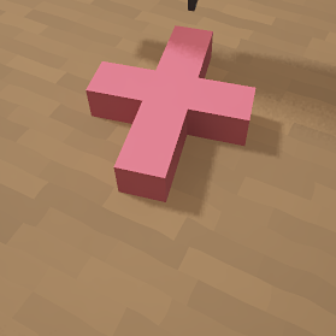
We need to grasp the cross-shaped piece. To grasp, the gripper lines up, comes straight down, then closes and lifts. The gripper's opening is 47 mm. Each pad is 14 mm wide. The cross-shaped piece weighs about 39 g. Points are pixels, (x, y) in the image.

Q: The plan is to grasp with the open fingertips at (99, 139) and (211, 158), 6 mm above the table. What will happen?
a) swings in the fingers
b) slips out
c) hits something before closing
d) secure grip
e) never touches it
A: d
